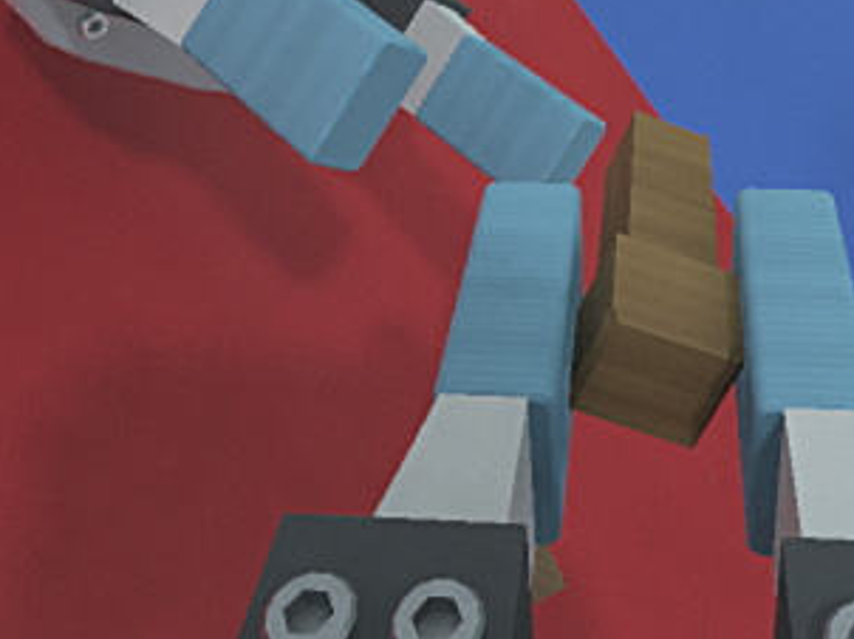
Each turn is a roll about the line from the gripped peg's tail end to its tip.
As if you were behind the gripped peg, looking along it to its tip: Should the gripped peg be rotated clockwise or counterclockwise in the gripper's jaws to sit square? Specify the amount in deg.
counterclockwise, 22°
